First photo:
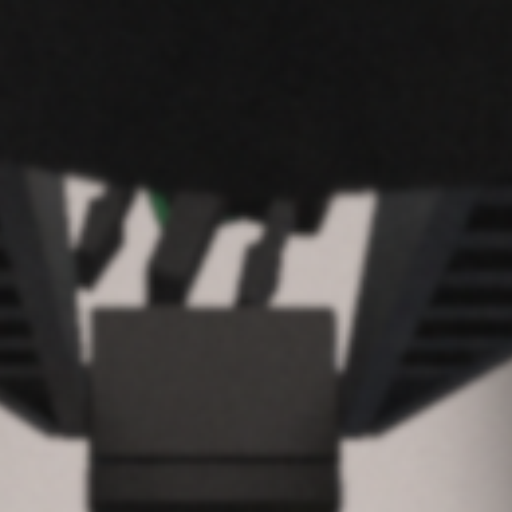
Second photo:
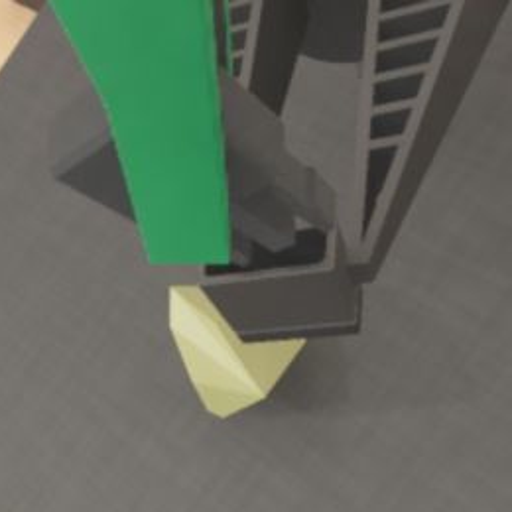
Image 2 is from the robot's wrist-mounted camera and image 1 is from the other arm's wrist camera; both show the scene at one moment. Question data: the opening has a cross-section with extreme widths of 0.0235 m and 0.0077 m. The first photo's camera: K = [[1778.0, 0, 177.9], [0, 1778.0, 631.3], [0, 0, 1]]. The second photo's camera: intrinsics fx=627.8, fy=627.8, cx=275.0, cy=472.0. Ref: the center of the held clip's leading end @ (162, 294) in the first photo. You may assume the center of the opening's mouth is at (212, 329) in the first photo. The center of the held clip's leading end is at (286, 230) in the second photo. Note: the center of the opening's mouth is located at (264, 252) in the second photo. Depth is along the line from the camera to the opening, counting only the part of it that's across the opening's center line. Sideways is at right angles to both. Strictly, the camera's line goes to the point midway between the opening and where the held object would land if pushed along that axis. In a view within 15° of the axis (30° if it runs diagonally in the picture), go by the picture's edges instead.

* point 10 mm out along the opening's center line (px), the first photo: (211, 249)
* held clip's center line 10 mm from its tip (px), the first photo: (191, 228)
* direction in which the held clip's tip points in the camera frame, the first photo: [-0.32, 0.82, -0.47]
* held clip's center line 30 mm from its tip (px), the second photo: (151, 137)
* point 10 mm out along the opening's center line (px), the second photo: (243, 215)
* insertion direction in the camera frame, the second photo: [0.33, 0.30, 0.90]
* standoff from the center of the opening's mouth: 4 mm
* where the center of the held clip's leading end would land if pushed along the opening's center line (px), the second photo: (293, 245)
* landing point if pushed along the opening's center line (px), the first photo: (161, 326)
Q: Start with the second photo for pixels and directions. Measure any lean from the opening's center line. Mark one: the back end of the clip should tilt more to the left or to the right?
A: right
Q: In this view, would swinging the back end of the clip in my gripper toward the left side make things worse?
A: Yes
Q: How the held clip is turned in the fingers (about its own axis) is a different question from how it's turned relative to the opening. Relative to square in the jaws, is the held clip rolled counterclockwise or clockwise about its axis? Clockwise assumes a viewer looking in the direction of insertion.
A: clockwise
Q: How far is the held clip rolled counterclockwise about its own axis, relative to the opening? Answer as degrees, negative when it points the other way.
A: 1
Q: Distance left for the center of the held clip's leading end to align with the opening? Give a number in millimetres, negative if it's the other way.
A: 5
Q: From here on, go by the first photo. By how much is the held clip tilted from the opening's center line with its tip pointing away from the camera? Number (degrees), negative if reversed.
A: -10
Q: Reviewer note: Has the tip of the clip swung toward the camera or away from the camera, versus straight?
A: The tip has swung 10° toward the camera.
